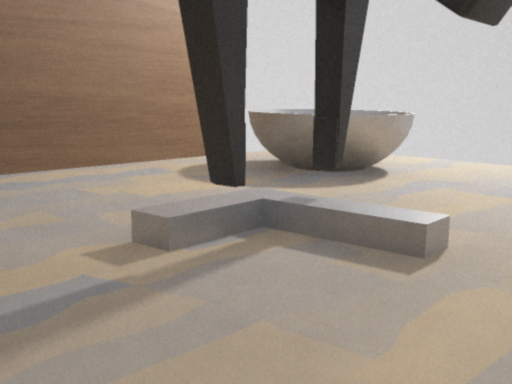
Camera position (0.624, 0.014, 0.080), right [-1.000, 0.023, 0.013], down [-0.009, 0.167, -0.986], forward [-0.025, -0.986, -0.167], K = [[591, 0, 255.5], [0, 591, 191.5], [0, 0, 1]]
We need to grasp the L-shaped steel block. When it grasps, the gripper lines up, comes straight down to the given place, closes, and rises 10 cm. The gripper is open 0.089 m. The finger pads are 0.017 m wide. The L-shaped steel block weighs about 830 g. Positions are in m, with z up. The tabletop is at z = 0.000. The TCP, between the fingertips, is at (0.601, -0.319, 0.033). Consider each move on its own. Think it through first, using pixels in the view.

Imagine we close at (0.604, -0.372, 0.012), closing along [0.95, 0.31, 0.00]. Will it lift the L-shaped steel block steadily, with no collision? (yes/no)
Open fingertips: (207, 198) and (332, 192)
Their height above the table: 0.012 m
Way in: clear.
The fingers overlap it by 0.005 m from their tips.
They meet a corner or a slope.
That's too steep for friction to hold.
Answer: no

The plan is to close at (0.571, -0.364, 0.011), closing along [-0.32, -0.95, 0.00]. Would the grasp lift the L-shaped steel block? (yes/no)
Open fingertips: (308, 213) and (335, 190)
Their height above the table: 0.011 m
Way in: a finger hits the L-shaped steel block at (322, 204).
Answer: no

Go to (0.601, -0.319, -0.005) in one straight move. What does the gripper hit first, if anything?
Path of the gripper's tip: (282, 175) to (281, 241)
Height above the table: 0.033 m to -0.005 m
After 0.034 m, a finger hits the table at (242, 252).
Answer: The table

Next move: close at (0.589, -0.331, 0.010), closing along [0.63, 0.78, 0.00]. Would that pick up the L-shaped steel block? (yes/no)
Open fingertips: (255, 223) and (338, 200)
Their height above the table: 0.010 m
Way in: clear.
The fingers overlap it by 0.007 m from their tips.
Width at the pads: 0.029 m
Once gripped, the pads press on it head-on.
Weight: about 830 g
Center of mass: (282, 218), 0.019 m horizontally from the middle of where it's gripped
The pads can hold that.
Answer: yes

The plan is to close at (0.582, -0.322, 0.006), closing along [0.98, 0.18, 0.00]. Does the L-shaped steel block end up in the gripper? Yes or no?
Open fingertips: (239, 224) and (386, 219)
Their height above the table: 0.006 m
Way in: a finger hits the L-shaped steel block at (238, 204).
Answer: No

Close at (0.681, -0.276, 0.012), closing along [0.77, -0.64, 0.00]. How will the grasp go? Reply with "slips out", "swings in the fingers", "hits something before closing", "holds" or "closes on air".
Open fingertips: (73, 215) and (190, 242)
Their height above the table: 0.012 m
Way in: clear.
Between the pads: nothing. They close 0.005 m to the side of it.
Answer: closes on air

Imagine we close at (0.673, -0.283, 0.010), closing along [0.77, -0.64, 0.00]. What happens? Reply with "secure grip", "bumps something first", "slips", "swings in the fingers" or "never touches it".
Open fingertips: (91, 217) and (209, 244)
Their height above the table: 0.010 m
Way in: clear.
The fingers overlap it by 0.008 m from their tips.
Width at the pads: 0.029 m
Once gripped, the pads press on it head-on.
Weight: about 830 g
Center of mass: (282, 218), 0.077 m horizontally from the middle of where it's gripped
That's more twist than the pads can resist.
Answer: swings in the fingers

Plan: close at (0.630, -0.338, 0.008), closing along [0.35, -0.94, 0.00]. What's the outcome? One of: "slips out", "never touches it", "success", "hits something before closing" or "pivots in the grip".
Open fingertips: (209, 199) and (259, 228)
Their height above the table: 0.008 m
Way in: clear.
The fingers overlap it by 0.010 m from their tips.
Width at the pads: 0.041 m
Once gripped, the pads press on it about 20° from head-on.
Weight: about 830 g
Center of mass: (282, 218), 0.035 m horizontally from the middle of where it's gripped
That's more twist than the pads can resist.
Answer: pivots in the grip
